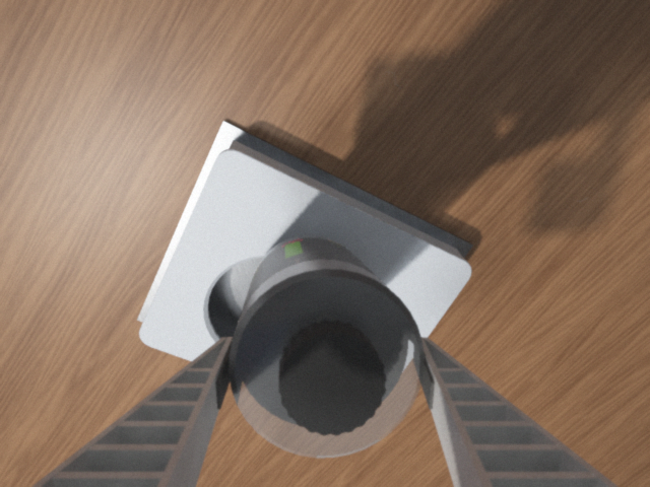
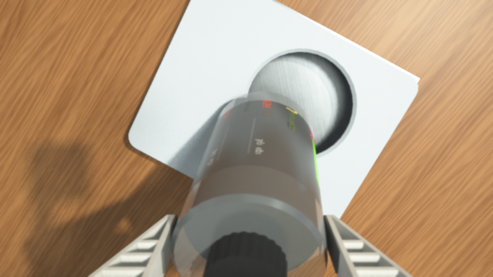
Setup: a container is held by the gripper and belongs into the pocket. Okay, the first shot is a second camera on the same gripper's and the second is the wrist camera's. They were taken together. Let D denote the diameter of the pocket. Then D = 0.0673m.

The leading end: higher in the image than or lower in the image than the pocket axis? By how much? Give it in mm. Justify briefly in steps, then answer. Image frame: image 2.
Leading end at (263, 136), pocket at (299, 106)
Gap along the axis ≈ 8.5 mm
Pushed straight in, it lands at (264, 133)
Its miss has a component of 27.7 px down in the image
Scale that way ≈ 1.56 px/mm
Offset = 27.7 / 1.56 = 17.8 mm
=> 17.8 mm lower
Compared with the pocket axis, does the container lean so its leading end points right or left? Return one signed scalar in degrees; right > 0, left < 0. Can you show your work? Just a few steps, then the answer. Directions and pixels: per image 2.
Leading end at (263, 136)
50 mm back along its center line: (257, 181)
If it were straight, that would be at (260, 153)
The difference has a component of 2.3 px left
At about 2.01 px/mm, that's 2.3 / 2.01 = 1.1 mm
Its tail end leans asin(1.1 / 50) = 1° that way, so its leading end points right
=> 1
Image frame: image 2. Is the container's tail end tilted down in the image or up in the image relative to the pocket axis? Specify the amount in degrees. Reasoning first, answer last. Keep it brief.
Leading end at (263, 136)
50 mm back along its center line: (257, 181)
If it were straight, that would be at (260, 153)
The difference has a component of 28.9 px down in the image
At about 1.95 px/mm, that's 28.9 / 1.95 = 14.8 mm
Its tail end leans asin(14.8 / 50) = 17° that way, so its leading end points up in the image
=> 17 degrees down
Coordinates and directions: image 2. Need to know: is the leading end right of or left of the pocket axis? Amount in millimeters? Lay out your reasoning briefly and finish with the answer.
Leading end at (263, 136), pocket at (299, 106)
Gap along the axis ≈ 8.5 mm
Pushed straight in, it lands at (264, 133)
Its miss has a component of 34.8 px left
Scale that way ≈ 1.58 px/mm
Offset = 34.8 / 1.58 = 22.0 mm
=> 22.0 mm left
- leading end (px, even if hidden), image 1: (309, 292)
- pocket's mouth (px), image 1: (269, 313)
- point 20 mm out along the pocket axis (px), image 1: (267, 334)
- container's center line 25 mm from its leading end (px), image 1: (312, 303)
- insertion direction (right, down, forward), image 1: [-0.07, -0.41, 0.91]
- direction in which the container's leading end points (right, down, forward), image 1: [-0.09, -0.12, 0.99]
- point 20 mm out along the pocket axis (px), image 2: (301, 109)
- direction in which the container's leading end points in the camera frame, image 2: [0.09, -0.46, 0.88]
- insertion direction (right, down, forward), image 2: [0.07, -0.18, 0.98]
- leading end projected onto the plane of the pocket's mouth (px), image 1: (308, 284)
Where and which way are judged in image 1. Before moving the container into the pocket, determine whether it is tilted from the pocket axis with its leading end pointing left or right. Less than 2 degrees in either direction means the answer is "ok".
ok
